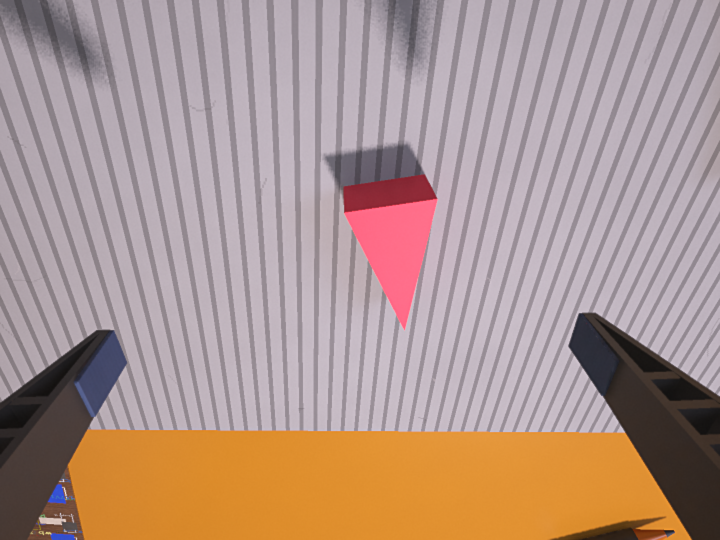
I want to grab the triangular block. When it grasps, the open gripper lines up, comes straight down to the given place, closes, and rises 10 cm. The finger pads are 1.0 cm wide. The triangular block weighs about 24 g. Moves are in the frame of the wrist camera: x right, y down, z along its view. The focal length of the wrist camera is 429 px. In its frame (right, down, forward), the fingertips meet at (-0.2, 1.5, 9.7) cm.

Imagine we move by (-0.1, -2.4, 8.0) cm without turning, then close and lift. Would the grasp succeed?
Yes.

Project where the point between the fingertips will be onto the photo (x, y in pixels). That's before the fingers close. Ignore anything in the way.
(353, 248)

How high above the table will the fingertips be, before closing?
1.4 cm
